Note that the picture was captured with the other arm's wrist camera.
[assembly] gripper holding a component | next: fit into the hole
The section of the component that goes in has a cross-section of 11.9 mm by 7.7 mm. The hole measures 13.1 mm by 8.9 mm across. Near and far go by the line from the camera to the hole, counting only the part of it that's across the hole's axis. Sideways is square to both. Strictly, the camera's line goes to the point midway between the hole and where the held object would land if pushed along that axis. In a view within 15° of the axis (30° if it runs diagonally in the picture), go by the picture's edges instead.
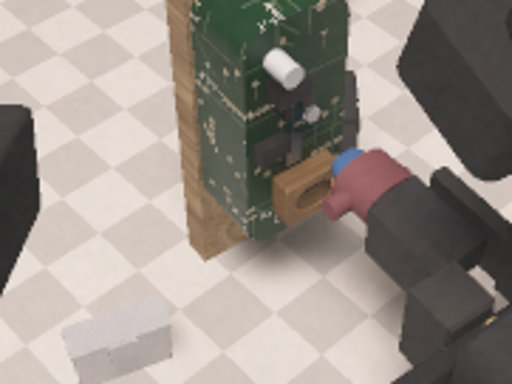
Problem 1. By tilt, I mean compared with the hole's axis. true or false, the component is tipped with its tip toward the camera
true
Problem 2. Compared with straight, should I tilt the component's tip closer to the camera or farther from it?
Farther from the camera.
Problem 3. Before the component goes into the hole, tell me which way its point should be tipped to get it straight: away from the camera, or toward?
Away
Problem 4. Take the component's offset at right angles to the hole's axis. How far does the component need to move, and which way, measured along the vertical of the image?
13.0 mm toward the bottom
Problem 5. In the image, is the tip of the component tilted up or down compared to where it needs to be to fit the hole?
down
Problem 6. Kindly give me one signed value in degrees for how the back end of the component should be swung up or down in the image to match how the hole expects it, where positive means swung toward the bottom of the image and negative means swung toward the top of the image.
+2°
